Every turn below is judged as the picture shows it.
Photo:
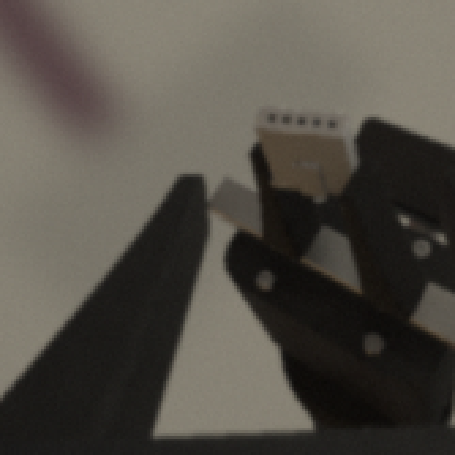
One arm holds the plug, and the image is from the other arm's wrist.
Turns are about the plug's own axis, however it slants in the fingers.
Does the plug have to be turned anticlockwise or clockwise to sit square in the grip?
Clockwise
